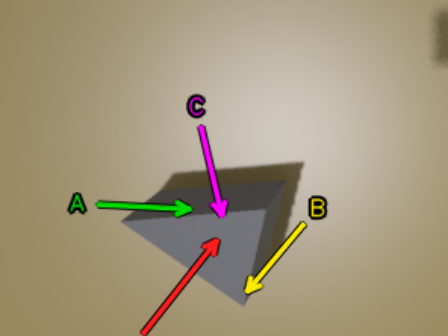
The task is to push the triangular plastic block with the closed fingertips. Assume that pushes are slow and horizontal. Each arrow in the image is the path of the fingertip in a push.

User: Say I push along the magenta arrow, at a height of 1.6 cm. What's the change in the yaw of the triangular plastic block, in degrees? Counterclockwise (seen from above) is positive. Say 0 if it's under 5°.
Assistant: 0
